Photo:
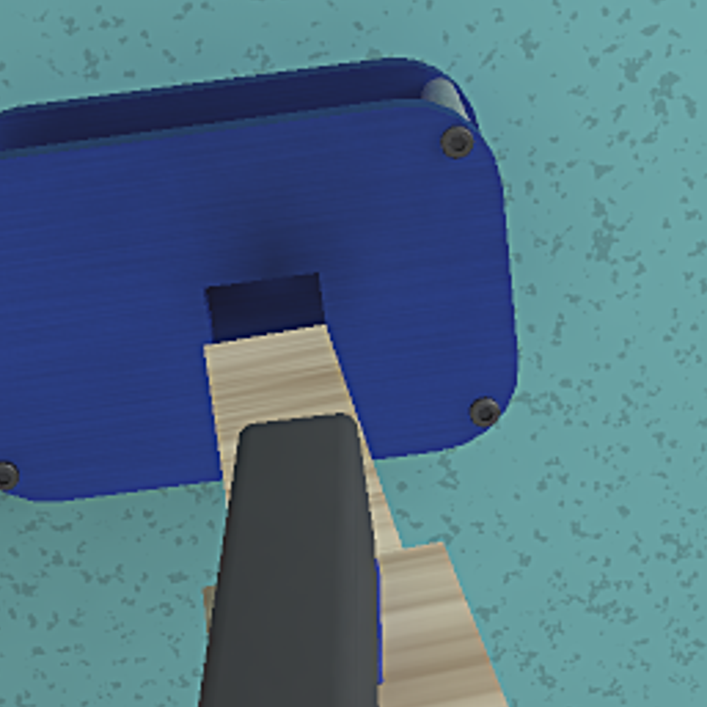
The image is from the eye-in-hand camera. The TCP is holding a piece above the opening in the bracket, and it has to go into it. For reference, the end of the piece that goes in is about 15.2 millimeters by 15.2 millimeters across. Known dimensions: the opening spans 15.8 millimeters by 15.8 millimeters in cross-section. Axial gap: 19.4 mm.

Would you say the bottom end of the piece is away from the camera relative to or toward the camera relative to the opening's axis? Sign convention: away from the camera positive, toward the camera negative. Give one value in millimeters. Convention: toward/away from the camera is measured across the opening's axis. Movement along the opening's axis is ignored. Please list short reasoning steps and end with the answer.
Leading end at [274, 390], opening at [268, 333]
Gap along the axis ≈ 19.4 mm
Pushed straight in, it lands at [274, 332]
Its miss has a component of 0.8 px toward the camera
Scale that way ≈ 6.78 px/mm
Offset = 0.8 / 6.78 = 0.1 mm
Final answer: -0.1

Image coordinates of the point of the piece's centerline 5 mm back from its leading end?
[277, 406]

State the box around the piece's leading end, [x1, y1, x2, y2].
[204, 324, 341, 455]

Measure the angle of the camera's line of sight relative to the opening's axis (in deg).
22°

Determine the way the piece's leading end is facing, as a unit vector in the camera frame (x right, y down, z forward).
[-0.15, -0.37, 0.92]

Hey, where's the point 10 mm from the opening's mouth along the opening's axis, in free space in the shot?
[268, 362]

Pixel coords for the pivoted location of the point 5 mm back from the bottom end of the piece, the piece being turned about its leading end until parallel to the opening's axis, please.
[274, 407]
